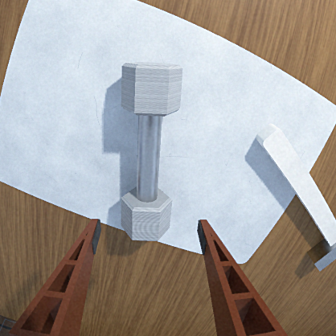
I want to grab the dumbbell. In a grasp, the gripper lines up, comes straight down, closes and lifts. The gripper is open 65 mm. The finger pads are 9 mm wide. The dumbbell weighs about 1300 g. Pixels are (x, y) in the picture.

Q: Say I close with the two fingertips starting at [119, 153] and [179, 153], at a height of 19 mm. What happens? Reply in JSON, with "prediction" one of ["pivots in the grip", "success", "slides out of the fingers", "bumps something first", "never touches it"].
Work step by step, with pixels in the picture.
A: Way in: clear.
The fingers overlap it by 19 mm from their tips.
Width at the pads: 23 mm
Once gripped, the pads press on it head-on.
Weight: about 1300 g
Center of mass: [148, 156], 1 mm horizontally from the middle of where it's gripped
The pads can hold that.
Answer: {"prediction": "success"}
